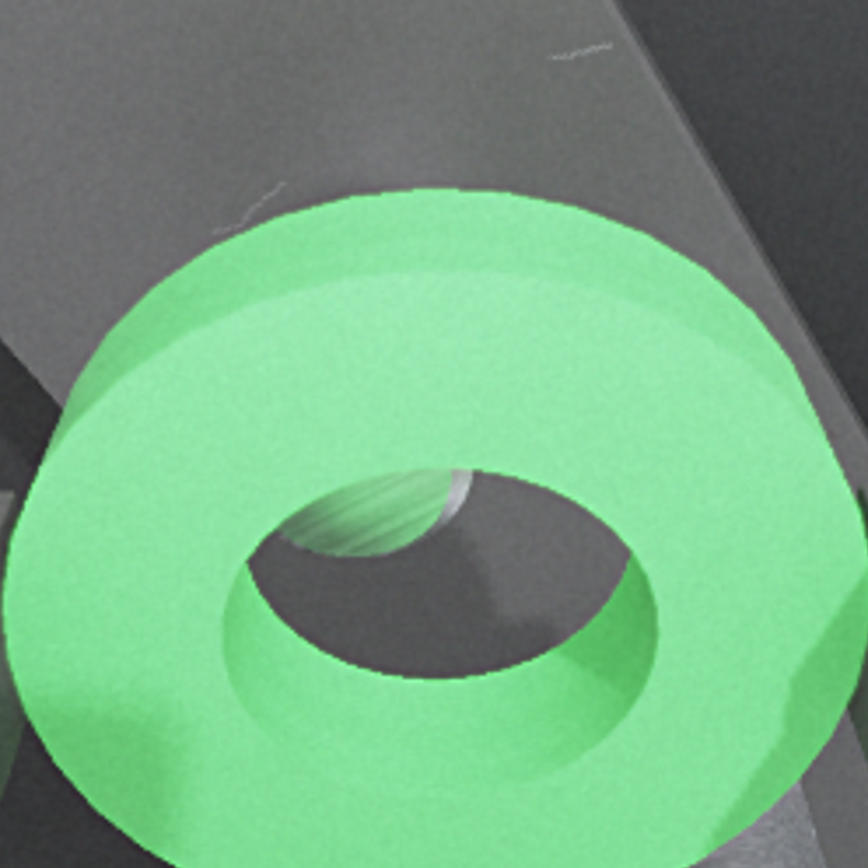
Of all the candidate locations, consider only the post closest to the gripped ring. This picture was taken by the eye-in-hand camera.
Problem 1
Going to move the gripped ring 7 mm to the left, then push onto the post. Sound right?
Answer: Yes. It's already straight, so go ahead.
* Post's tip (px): [351, 479]
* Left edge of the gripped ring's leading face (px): [47, 529]
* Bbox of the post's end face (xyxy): [252, 398, 450, 556]
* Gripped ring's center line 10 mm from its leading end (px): [440, 634]
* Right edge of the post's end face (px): [450, 481]
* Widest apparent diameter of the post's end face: 198 px
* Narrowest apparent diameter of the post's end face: 158 px
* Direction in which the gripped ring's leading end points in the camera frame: [-0.02, -0.40, 0.92]
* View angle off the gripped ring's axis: 42°
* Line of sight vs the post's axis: 40°
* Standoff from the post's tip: 9 mm
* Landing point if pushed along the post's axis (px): [437, 459]
